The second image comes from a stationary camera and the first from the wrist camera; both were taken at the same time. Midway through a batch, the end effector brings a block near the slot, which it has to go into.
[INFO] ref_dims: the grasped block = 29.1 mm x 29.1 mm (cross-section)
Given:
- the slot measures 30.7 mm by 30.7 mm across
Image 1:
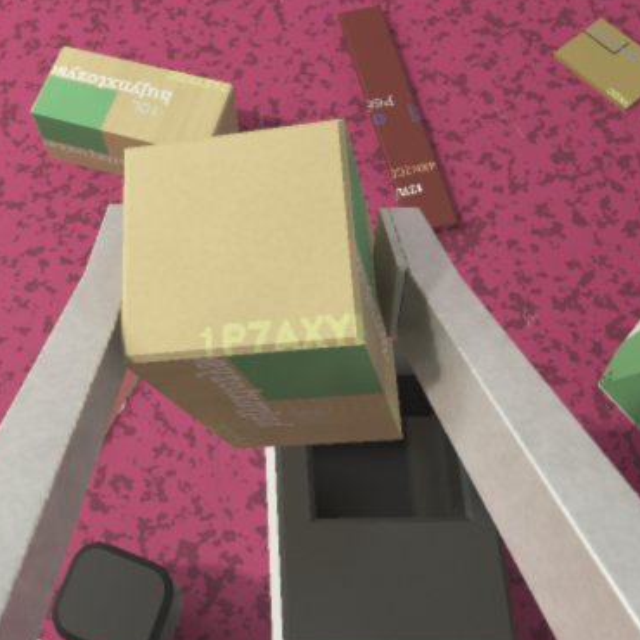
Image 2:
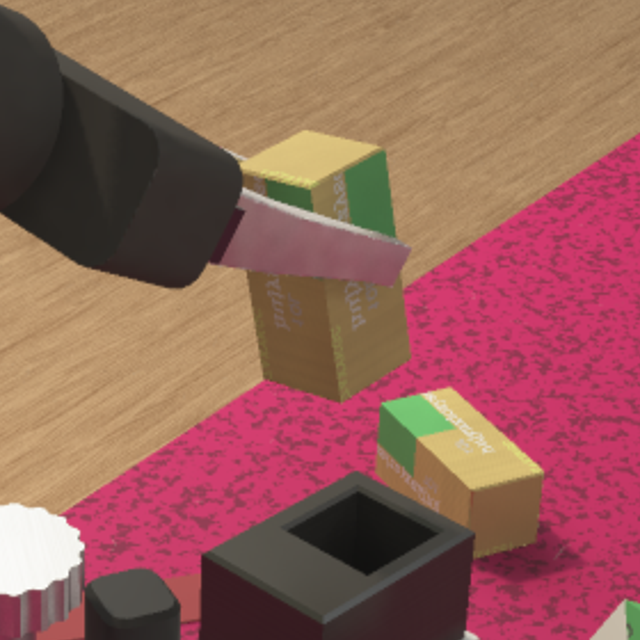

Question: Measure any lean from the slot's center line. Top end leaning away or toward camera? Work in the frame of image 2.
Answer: away
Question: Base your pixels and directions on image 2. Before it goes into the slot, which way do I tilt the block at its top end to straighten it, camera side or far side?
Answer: Camera side
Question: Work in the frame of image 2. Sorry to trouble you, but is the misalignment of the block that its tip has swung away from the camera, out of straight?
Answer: No
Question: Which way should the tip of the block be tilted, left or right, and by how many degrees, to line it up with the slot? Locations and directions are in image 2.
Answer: Left, 10 degrees
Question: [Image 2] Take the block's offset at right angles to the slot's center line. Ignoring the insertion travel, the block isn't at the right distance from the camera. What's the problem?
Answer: It's too far from the camera.
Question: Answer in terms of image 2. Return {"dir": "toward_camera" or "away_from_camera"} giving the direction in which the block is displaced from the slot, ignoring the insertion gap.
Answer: {"dir": "away_from_camera"}
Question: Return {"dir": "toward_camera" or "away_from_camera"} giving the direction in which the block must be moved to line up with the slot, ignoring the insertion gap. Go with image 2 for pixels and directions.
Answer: {"dir": "toward_camera"}
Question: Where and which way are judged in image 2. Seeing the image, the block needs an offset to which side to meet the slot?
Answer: The right
